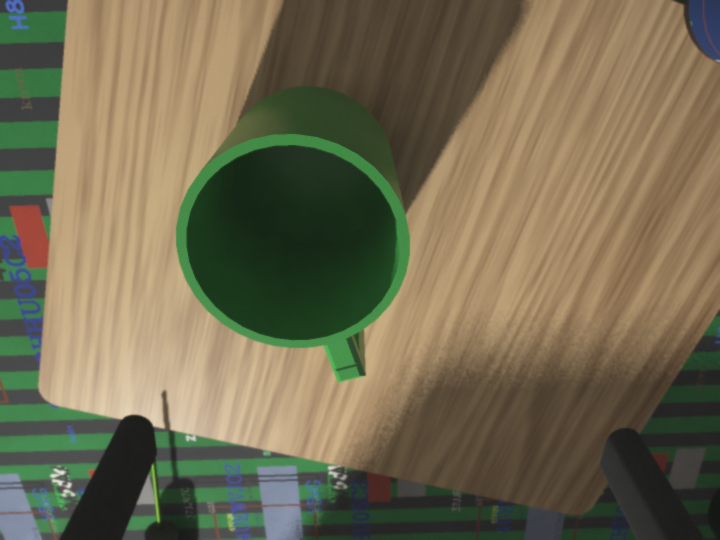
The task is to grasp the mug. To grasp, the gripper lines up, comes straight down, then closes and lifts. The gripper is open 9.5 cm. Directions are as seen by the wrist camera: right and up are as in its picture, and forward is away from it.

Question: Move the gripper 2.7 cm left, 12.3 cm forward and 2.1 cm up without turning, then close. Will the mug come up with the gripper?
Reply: Yes.

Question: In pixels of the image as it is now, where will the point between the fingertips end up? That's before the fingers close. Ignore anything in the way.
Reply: (305, 307)

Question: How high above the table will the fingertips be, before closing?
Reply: 6.1 cm

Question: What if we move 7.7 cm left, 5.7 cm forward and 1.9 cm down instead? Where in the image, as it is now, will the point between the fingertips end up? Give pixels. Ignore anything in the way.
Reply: (124, 451)

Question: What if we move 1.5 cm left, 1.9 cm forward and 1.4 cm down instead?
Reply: (318, 476)

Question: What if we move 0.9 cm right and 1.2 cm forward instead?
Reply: (417, 429)

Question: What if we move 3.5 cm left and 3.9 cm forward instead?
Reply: (251, 403)
